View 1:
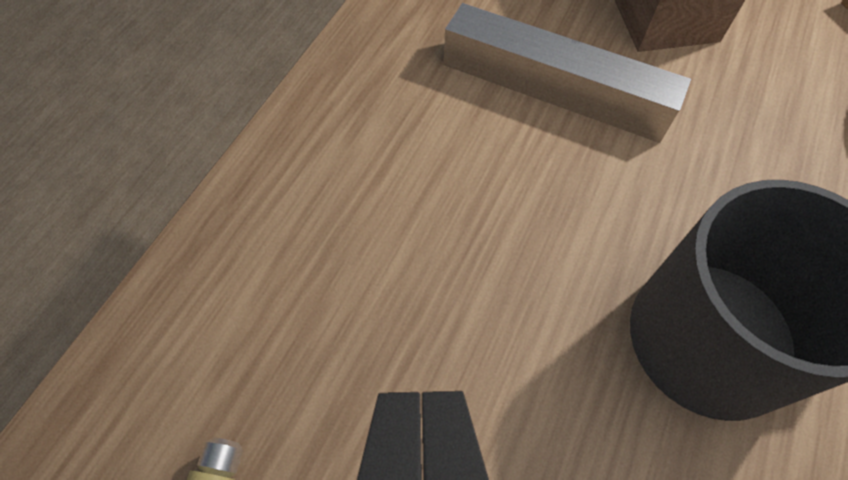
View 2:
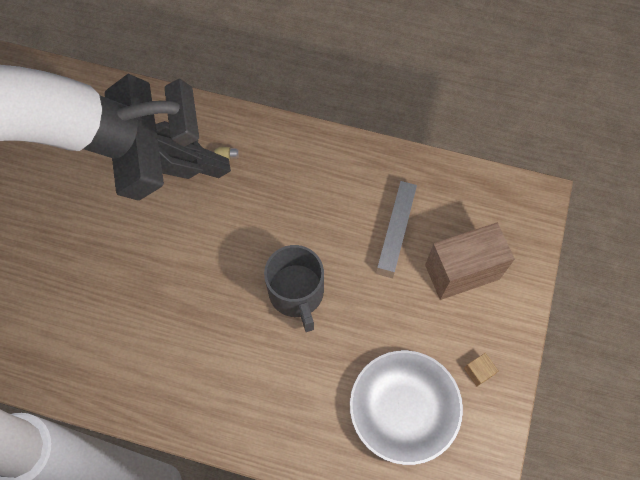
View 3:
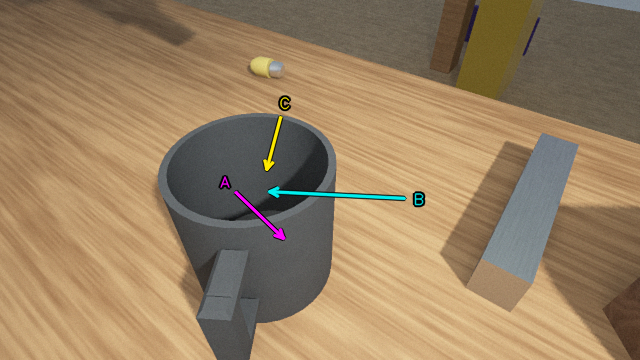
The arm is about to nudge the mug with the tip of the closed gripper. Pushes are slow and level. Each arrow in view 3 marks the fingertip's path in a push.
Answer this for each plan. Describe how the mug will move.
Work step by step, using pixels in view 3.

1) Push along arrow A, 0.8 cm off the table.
Center of mass: (258, 233)
Path: (236, 192) to (283, 238)
Looking along the push, its line passes 1.8 cm left of the center of mass.
Pushing on the left turns it clockwise.
Answer: It slides, and turns clockwise by about 30° (seen from above).
